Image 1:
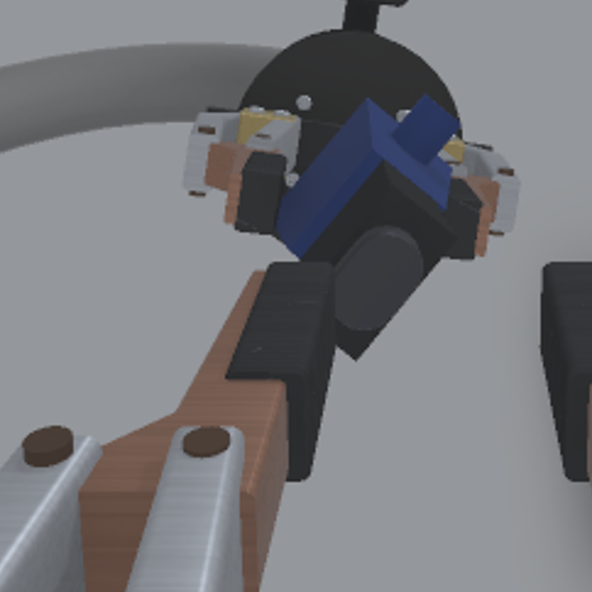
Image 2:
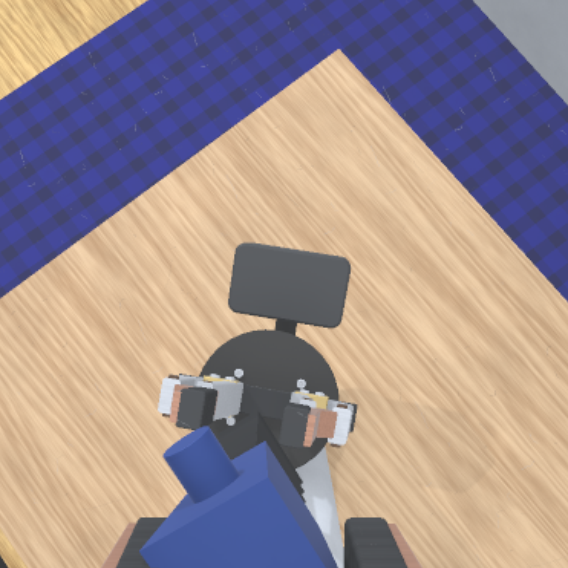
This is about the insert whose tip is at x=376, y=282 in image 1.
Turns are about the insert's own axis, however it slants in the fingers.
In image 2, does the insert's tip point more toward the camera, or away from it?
away

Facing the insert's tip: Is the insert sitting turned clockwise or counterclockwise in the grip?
clockwise

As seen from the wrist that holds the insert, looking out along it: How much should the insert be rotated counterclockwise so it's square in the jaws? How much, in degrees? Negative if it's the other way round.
-31
